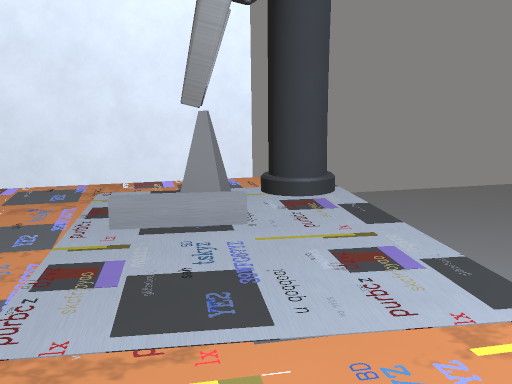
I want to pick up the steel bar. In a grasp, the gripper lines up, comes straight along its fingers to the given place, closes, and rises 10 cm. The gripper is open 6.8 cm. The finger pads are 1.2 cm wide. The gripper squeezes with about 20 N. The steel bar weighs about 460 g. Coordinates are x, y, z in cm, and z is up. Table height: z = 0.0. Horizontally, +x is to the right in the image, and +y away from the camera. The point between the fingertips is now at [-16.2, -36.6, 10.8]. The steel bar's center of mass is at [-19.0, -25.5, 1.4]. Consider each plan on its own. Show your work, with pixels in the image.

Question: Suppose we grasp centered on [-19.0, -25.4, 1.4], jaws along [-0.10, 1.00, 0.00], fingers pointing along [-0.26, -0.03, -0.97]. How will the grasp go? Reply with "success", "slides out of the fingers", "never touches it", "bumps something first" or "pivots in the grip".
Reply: Open fingertips: [180, 202] and [177, 217]
Their height above the table: 1.4 cm
Way in: clear.
The fingers overlap it by 1.6 cm from their tips.
Width at the pads: 1.7 cm
Once gripped, the pads press on it head-on.
Weight: about 460 g
Center of mass: [179, 209]
The pads can hold that.
Answer: success

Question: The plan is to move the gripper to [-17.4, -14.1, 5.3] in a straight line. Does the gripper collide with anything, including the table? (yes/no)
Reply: Path of the gripper's tip: [192, 104] to [206, 152]
Height above the table: 10.8 cm to 5.3 cm
After 15.5 cm, a finger hits the steel pyramid at [210, 133].
Answer: yes

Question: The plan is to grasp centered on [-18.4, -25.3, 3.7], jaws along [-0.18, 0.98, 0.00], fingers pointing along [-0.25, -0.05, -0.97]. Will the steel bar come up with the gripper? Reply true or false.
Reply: Open fingertips: [183, 178] and [187, 189]
Their height above the table: 3.7 cm
Way in: clear.
Between the pads: nothing. They close 0.9 cm short of it.
Answer: false

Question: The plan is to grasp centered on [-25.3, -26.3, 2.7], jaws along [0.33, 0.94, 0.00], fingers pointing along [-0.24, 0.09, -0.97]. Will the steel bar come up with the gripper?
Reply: Open fingertips: [80, 205] and [126, 191]
Their height above the table: 2.7 cm
Way in: clear.
The fingers overlap it by 0.2 cm from their tips.
They meet a corner or a slope.
That's too steep for friction to hold.
Answer: No.

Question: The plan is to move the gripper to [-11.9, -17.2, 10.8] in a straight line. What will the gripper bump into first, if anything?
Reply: Path of the gripper's tip: [192, 104] to [256, 101]
Height above the table: 10.8 cm to 10.8 cm
Nothing is in the way.
Answer: Nothing

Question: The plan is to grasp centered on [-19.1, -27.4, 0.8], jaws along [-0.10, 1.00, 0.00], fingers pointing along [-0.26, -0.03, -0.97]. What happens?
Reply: Open fingertips: [176, 213] and [173, 230]
Their height above the table: 0.8 cm
Way in: clear.
The fingers overlap it by 2.2 cm from their tips.
Width at the pads: 1.7 cm
Once gripped, the pads press on it head-on.
Weight: about 460 g
Center of mass: [179, 209]
The pads can hold that.
Answer: It's held firmly, and lifts cleanly.
